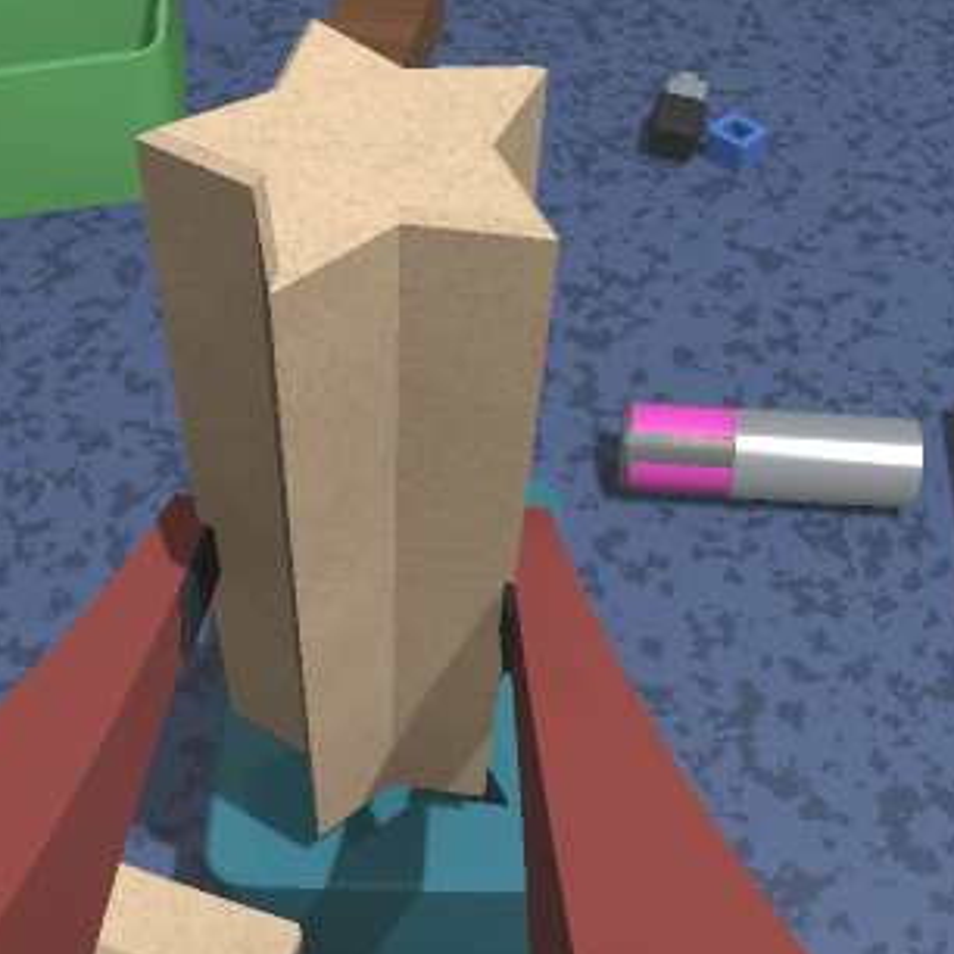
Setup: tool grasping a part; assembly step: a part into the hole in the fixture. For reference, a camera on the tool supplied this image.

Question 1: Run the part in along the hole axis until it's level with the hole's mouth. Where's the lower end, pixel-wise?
[373, 748]
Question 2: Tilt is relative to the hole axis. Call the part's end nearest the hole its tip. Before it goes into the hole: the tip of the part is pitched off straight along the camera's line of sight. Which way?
Away from the lens
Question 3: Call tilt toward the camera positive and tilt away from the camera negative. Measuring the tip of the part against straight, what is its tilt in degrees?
-4.0°
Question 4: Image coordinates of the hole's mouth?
[398, 734]
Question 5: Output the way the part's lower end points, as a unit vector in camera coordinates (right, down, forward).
[0.00, 0.62, 0.78]
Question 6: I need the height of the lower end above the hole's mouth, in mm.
9 mm
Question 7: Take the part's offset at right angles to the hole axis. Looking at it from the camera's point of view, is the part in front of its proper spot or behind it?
front
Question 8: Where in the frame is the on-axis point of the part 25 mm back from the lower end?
[370, 643]
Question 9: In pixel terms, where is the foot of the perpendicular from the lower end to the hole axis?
[396, 706]
